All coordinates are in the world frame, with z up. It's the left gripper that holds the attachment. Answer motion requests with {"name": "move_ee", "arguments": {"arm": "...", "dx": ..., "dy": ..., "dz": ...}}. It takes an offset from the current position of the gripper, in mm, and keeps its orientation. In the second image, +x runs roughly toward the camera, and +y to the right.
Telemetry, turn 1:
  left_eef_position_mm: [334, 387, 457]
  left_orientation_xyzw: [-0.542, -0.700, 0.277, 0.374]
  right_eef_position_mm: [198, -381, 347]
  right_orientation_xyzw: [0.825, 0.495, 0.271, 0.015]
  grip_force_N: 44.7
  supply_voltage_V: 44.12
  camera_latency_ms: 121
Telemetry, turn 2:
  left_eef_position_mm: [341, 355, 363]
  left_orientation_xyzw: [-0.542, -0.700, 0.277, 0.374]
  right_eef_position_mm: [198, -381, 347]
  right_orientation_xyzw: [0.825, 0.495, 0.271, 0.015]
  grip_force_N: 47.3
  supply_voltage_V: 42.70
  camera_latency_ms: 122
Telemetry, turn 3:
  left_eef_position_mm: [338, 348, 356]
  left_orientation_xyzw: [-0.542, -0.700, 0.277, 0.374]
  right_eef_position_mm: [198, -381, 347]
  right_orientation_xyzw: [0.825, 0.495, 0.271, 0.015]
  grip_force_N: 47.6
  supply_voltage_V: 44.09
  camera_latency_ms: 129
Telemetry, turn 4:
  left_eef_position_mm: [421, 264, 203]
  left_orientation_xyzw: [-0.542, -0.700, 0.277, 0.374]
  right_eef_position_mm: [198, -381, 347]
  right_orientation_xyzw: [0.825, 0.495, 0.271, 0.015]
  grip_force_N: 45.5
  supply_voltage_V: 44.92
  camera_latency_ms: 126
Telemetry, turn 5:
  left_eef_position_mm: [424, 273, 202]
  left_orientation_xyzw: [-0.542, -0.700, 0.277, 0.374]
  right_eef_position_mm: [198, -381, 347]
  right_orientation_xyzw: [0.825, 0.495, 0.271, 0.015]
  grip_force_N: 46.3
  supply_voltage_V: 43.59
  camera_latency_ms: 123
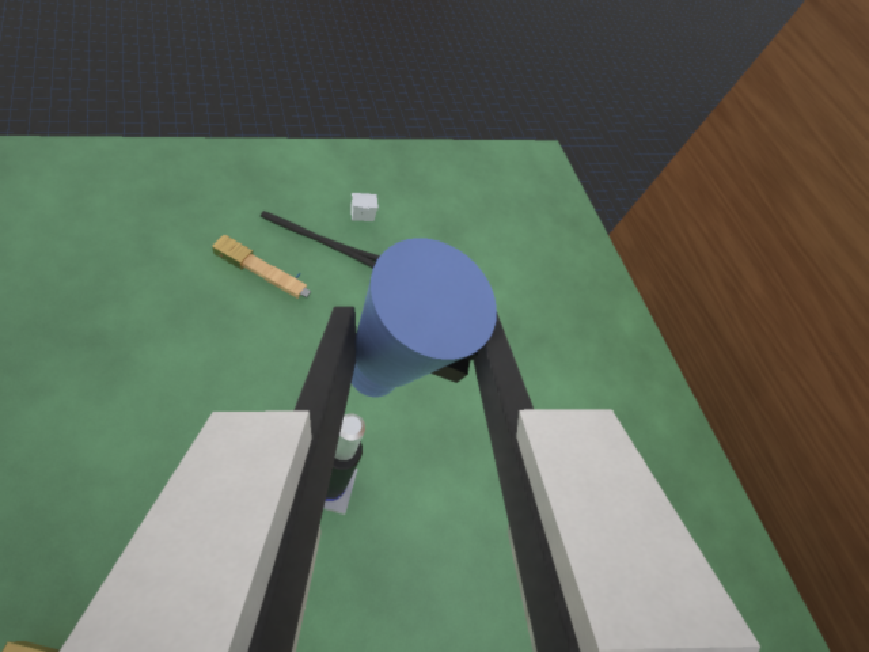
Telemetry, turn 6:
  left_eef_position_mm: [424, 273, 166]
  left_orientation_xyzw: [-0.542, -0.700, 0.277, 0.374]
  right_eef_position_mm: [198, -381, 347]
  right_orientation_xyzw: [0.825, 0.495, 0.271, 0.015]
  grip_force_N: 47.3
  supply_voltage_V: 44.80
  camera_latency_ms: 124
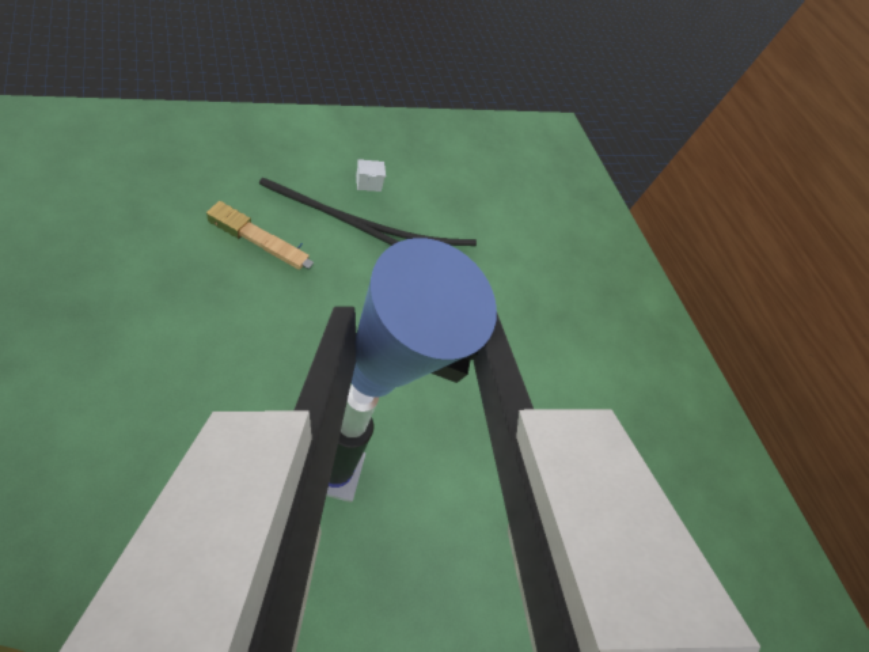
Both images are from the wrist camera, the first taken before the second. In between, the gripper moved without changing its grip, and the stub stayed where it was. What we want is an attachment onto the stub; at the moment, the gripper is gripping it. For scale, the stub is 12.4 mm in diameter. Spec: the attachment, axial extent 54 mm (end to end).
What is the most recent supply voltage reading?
44.80 V
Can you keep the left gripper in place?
{"name": "move_ee", "arguments": {"arm": "left", "dx": 0, "dy": 0, "dz": 0}}
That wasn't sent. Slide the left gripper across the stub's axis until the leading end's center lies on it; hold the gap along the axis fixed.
{"name": "move_ee", "arguments": {"arm": "left", "dx": -2, "dy": 0, "dz": 0}}
